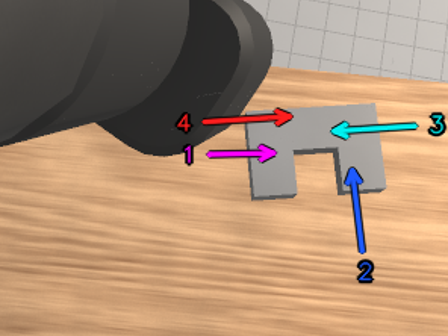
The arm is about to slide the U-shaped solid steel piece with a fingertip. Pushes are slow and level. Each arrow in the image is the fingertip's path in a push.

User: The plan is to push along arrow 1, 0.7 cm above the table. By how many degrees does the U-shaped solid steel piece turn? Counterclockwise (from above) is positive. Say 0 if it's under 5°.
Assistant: 0
